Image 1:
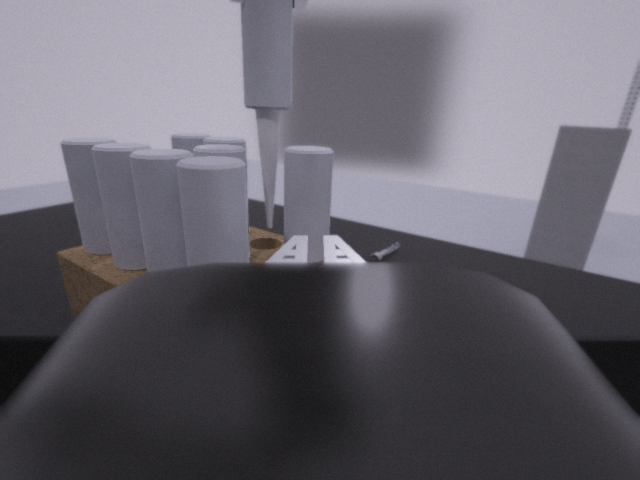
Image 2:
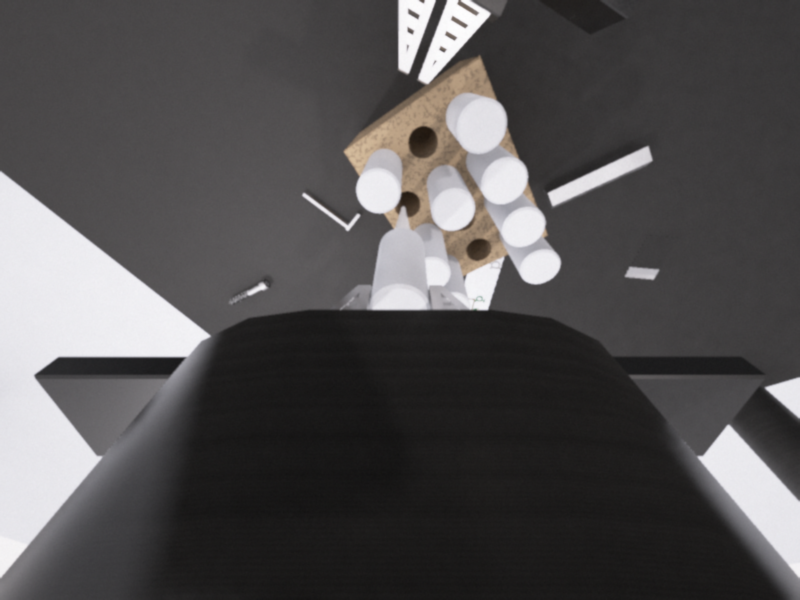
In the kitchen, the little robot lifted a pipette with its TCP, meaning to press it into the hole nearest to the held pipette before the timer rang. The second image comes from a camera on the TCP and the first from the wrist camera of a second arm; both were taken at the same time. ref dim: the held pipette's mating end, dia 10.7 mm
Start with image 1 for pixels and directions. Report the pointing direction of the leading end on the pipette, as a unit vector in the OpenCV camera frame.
[-0.03, 0.92, 0.38]

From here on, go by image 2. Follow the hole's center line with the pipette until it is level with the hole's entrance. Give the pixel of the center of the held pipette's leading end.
[403, 203]

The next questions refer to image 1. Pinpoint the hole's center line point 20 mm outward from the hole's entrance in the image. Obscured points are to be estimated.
[264, 202]

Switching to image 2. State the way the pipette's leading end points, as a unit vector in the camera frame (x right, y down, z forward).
[0.02, -0.57, 0.82]

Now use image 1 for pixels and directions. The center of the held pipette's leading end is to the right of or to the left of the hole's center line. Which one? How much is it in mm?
2.2 mm right

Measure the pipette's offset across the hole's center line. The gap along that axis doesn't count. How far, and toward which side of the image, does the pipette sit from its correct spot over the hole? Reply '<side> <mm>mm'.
right 2.2mm

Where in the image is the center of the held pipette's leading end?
[269, 227]

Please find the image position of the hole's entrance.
[265, 243]

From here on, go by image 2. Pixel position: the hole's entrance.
[407, 204]

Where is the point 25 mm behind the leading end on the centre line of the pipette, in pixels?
[402, 225]

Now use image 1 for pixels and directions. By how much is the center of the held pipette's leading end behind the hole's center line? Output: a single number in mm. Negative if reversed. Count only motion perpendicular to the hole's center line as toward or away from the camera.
0.0

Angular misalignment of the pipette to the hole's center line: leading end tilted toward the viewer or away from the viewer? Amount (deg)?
0.0°

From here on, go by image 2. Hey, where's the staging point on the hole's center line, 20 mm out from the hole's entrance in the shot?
[407, 217]

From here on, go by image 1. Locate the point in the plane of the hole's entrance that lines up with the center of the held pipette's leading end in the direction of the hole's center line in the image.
[270, 243]

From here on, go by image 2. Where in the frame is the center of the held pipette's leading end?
[403, 208]
